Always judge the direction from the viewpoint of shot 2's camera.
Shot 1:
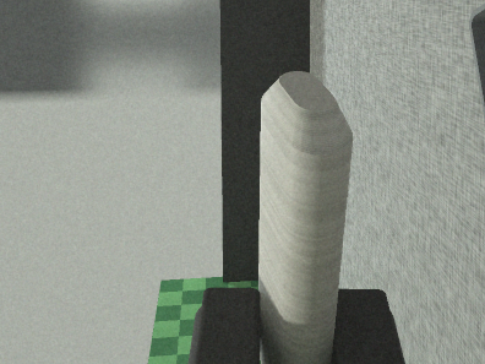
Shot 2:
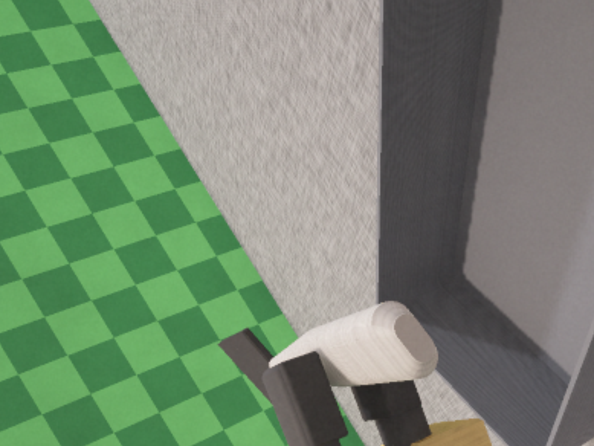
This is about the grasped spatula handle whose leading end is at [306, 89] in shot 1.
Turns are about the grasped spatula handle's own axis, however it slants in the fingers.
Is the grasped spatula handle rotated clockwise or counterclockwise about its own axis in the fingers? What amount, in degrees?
counterclockwise, 21°
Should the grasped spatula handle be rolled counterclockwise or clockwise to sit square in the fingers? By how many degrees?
clockwise, 21°
